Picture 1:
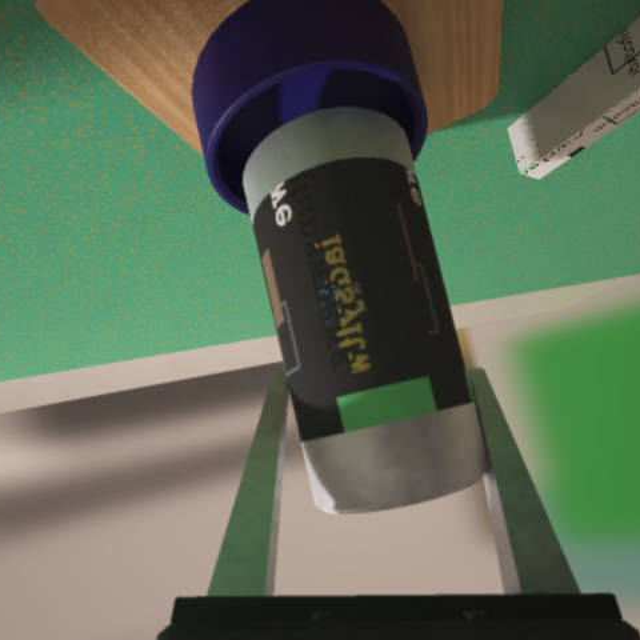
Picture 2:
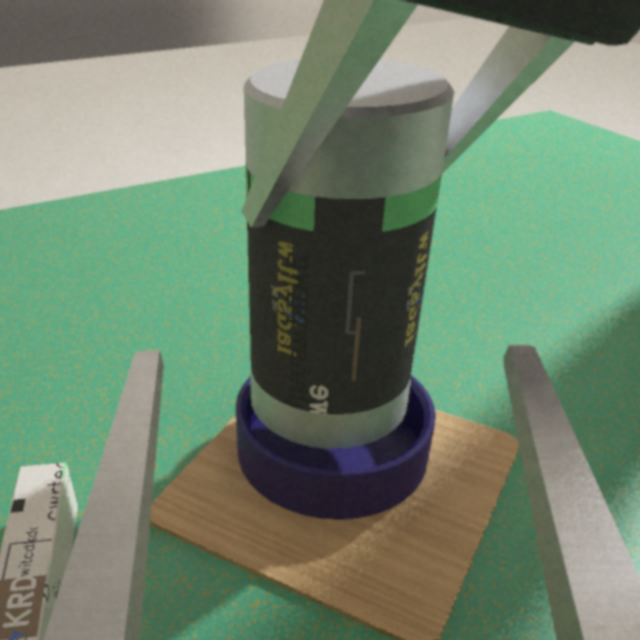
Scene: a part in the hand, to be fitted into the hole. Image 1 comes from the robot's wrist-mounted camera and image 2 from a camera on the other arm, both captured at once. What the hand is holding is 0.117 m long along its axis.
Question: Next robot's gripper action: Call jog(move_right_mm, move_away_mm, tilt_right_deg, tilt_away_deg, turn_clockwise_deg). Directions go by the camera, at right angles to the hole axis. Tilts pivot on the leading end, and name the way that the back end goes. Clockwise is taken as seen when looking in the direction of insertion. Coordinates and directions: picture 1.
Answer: jog(-1.5, -2.2, 0, 0, 0)
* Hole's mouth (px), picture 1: (319, 163)
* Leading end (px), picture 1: (325, 170)
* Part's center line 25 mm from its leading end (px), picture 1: (341, 235)
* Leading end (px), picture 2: (328, 400)
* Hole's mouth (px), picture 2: (334, 404)
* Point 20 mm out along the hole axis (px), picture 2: (337, 362)
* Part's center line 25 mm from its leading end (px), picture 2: (331, 347)
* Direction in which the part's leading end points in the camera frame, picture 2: [-0.01, 0.79, 0.62]
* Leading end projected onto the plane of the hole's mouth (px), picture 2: (328, 403)
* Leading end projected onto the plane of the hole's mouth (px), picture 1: (324, 165)
